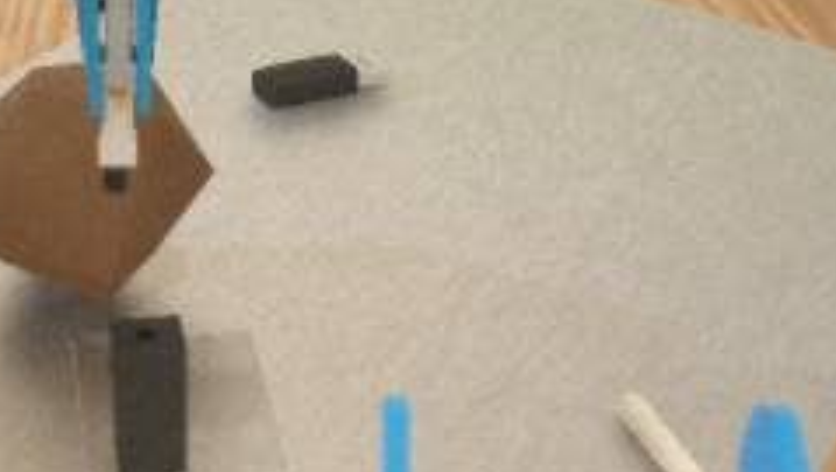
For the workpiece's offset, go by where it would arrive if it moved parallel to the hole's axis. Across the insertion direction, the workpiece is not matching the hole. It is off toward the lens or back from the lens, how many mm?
Back from the lens, 4.3 mm.
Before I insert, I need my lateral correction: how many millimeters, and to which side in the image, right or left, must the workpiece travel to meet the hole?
4.5 mm, right
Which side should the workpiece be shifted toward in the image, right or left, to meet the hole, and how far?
Right, 4.5 mm
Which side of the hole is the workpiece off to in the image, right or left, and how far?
Left, 4.5 mm
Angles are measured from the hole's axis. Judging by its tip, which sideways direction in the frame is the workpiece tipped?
Left
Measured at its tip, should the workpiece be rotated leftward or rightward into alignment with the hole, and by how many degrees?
Rightward, 2°
